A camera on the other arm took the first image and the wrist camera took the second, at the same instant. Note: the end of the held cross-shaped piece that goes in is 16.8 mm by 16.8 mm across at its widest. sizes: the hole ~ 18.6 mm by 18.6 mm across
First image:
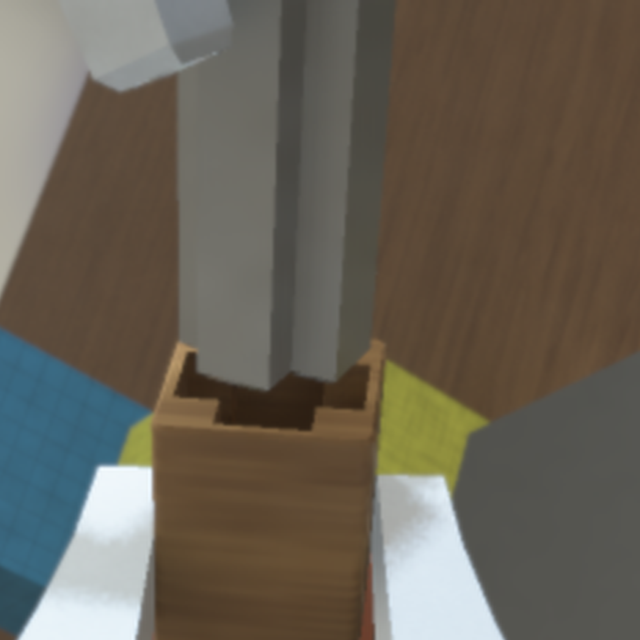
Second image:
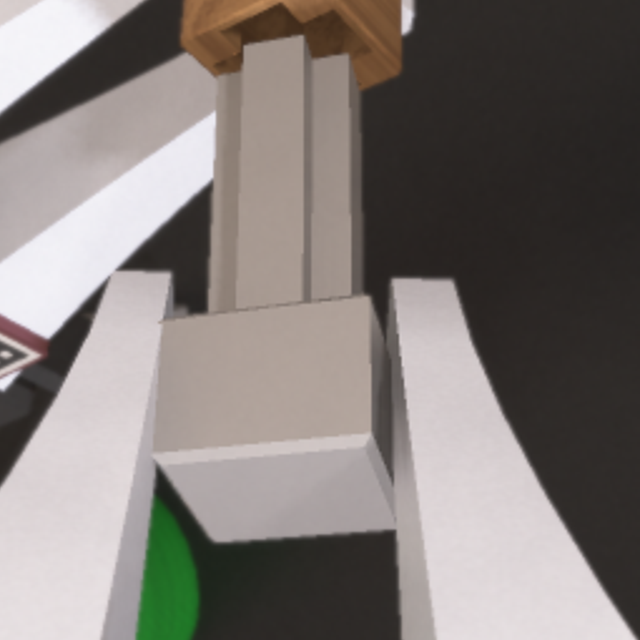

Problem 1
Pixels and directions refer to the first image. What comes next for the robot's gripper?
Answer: Twist the held cross-shaped piece 21° counterclockwise, as seen from its back end. Then slide it straight in.

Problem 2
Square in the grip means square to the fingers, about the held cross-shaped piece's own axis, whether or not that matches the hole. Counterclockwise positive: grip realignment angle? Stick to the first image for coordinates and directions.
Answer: -14°
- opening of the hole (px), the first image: [273, 380]
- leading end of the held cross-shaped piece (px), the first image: [273, 352]
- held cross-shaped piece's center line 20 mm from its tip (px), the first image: [280, 150]
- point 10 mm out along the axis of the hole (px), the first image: [276, 286]
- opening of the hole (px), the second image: [291, 58]
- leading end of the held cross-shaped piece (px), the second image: [289, 79]
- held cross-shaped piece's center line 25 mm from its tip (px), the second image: [287, 243]
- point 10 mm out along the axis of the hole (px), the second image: [289, 121]
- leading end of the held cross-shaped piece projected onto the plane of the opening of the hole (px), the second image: [289, 59]
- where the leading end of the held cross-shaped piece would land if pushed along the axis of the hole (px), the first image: [273, 381]
